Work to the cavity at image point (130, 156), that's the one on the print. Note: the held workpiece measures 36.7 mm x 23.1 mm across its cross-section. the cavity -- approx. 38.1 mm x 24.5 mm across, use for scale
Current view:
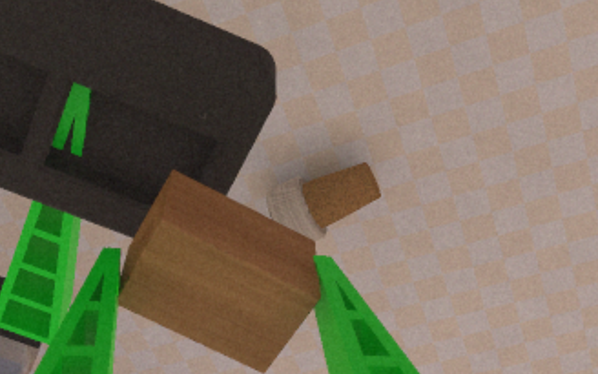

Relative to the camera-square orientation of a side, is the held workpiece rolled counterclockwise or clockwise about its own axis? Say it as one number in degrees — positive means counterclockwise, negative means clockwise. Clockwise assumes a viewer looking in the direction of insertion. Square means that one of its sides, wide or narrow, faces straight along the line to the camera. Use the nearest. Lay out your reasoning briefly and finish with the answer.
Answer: Across its leading end, its midline runs from (150, 208) to (288, 277)
Square to the camera, that would run from (142, 236) to (299, 250)
So it's rolled about 24° clockwise
=> -24
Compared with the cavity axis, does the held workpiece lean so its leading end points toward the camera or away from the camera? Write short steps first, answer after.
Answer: Leading end at (220, 243)
20 mm back along its center line: (216, 290)
If it were straight, that would be at (216, 297)
The difference has a component of 6.3 px toward the camera
At about 3.7 px/mm, that's 6.3 / 3.7 = 1.7 mm
Its rear end leans asin(1.7 / 20) = 5° that way, so its leading end points away from the camera
=> away
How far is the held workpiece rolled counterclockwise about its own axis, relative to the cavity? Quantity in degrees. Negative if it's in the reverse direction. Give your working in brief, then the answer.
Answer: Across its leading end, its midline runs from (150, 208) to (288, 277)
Matched to the cavity, that would run from (147, 213) to (291, 272)
So it's rolled about 5° clockwise
=> -5
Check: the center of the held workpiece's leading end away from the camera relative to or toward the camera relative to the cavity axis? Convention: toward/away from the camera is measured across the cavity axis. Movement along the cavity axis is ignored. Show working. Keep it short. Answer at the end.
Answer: Leading end at (220, 243), cavity at (130, 156)
Gap along the axis ≈ 18.5 mm
Pushed straight in, it lands at (223, 201)
Its miss has a component of 28.6 px away from the camera
Scale that way ≈ 3.47 px/mm
Offset = 28.6 / 3.47 = 8.2 mm
=> away
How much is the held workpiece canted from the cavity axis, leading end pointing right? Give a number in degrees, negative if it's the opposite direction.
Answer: 1
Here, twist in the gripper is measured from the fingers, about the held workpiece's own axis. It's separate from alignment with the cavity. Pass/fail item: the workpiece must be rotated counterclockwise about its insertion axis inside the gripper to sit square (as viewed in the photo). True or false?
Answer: True
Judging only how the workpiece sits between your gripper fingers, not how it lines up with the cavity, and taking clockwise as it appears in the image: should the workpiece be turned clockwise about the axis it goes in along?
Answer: No
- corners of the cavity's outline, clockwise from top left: (72, 84), (221, 144), (183, 221), (42, 167)
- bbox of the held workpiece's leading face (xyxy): [128, 168, 314, 311]
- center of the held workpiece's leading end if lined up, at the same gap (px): (119, 196)
